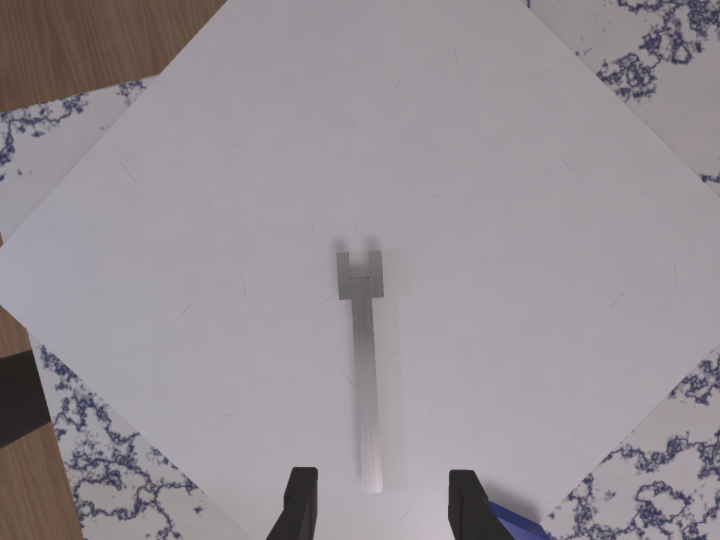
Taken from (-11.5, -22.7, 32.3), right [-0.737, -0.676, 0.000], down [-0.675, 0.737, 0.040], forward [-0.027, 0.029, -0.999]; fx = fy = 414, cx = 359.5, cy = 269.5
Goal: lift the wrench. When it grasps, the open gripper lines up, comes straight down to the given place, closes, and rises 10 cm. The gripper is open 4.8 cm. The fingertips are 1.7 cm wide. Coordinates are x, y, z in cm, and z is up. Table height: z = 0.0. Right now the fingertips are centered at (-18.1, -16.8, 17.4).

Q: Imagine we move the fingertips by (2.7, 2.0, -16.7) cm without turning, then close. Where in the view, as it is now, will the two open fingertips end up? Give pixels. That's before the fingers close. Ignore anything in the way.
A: (296, 362) and (358, 363)

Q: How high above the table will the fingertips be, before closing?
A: 0.7 cm

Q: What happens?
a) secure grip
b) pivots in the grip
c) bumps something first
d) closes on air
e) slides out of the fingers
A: c
